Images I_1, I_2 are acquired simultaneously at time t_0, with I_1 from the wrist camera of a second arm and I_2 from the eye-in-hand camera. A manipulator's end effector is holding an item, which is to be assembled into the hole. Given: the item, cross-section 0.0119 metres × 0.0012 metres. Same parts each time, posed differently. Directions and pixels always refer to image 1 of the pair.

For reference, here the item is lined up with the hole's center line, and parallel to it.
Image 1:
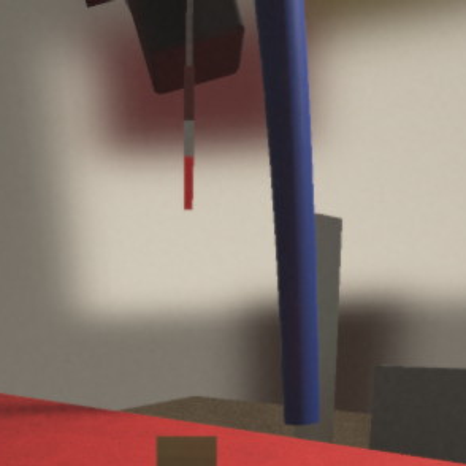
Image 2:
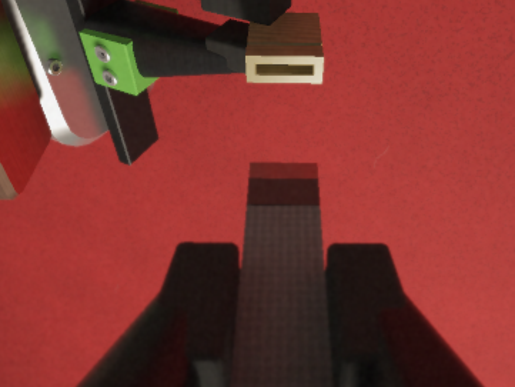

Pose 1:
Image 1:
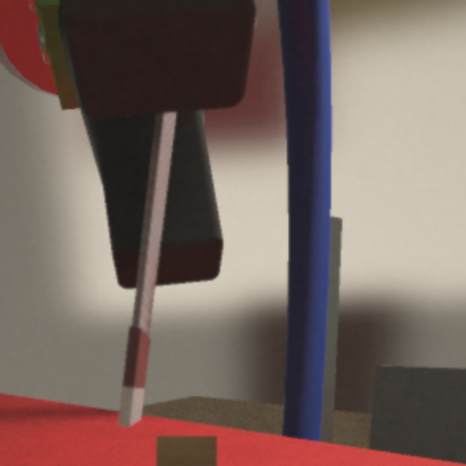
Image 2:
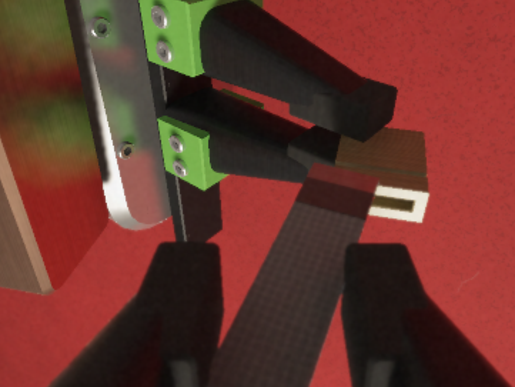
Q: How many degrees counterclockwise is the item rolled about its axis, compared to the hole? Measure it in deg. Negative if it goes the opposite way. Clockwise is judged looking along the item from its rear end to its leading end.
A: 0
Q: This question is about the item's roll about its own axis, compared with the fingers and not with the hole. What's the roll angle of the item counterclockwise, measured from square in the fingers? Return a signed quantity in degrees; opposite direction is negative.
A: 1
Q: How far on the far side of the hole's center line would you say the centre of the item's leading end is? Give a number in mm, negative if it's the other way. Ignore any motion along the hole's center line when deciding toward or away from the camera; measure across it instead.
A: -5.9
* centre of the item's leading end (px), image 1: (130, 422)
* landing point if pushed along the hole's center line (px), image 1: (130, 436)
